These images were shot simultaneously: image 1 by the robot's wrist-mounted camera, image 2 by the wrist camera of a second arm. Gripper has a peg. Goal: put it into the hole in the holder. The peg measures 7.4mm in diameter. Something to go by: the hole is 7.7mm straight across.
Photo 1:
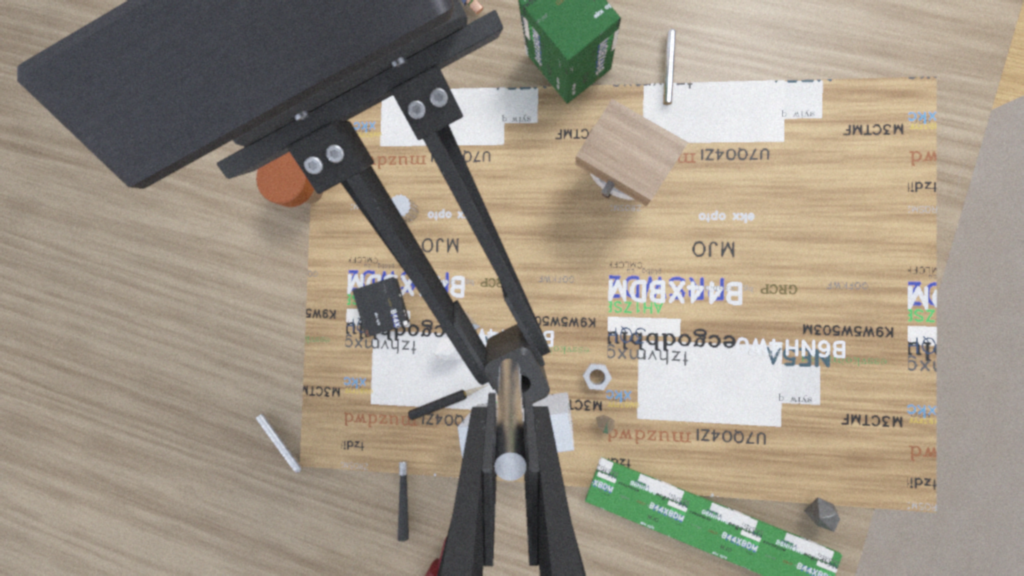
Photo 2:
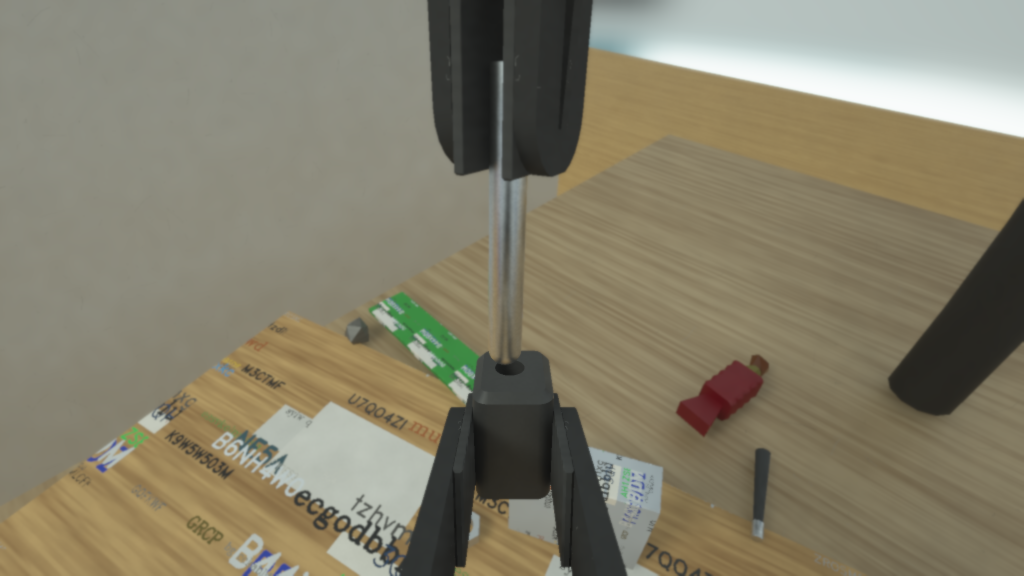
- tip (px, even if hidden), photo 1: (509, 365)
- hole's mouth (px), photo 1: (521, 384)
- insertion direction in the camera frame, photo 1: [-0.04, -0.23, 0.97]
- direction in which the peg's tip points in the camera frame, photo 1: [-0.01, -0.23, 0.97]
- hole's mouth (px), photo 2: (509, 367)
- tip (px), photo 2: (504, 362)
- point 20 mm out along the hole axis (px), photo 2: (509, 296)
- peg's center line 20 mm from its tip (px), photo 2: (506, 279)
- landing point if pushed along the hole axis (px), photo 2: (505, 396)
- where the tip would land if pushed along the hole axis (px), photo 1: (508, 355)

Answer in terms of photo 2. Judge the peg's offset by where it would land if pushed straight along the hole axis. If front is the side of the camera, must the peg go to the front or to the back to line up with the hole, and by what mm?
To the back, 12.7 mm.

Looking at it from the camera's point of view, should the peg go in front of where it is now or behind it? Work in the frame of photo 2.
behind

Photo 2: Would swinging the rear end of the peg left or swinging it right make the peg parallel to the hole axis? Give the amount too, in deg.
1 degree left

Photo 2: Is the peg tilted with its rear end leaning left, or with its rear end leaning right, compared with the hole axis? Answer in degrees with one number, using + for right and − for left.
+1
